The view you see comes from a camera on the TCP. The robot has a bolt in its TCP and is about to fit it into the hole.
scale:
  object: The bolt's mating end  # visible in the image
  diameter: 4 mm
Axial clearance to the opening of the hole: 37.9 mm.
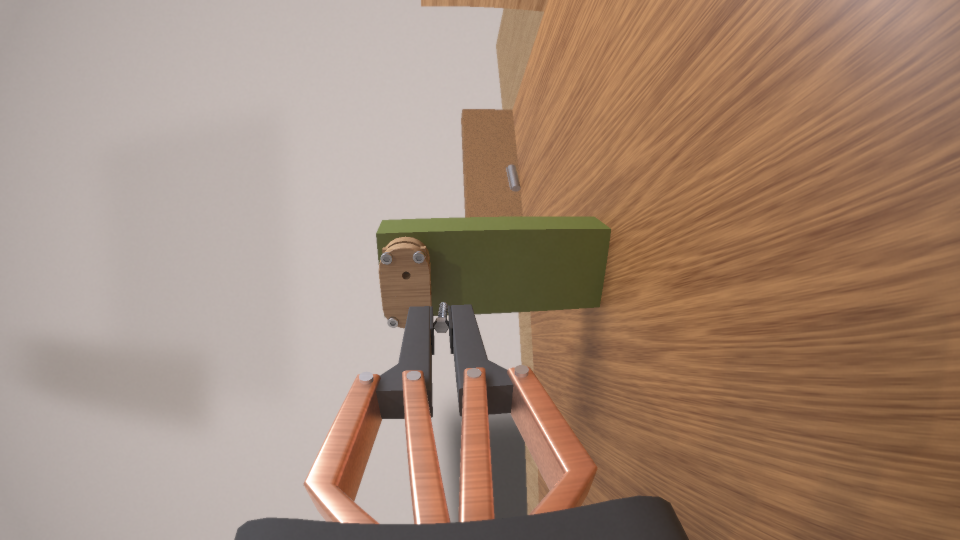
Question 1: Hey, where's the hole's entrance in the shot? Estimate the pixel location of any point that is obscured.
x=406, y=275

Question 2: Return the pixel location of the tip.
x=443, y=305

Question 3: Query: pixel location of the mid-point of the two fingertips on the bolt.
x=440, y=318

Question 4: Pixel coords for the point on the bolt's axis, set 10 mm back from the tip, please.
x=442, y=316

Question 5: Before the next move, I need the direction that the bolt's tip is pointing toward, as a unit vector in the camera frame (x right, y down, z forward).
[-0.03, -0.41, 0.91]

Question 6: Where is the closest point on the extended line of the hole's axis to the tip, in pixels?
x=401, y=309

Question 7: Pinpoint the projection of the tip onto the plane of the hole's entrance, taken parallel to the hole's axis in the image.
x=441, y=272

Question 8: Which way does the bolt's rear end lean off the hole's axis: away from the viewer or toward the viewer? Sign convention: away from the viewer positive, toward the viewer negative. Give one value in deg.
1

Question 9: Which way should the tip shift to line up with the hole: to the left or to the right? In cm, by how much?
1.95 cm left

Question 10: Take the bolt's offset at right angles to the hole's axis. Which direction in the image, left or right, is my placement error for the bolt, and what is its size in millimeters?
Right, 19.5 mm

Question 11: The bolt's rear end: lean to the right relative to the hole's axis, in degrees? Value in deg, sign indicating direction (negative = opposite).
-5

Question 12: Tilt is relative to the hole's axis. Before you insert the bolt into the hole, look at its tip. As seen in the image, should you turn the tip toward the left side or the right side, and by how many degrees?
The left side, 5 degrees

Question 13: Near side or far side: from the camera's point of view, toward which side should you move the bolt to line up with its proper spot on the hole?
Far side
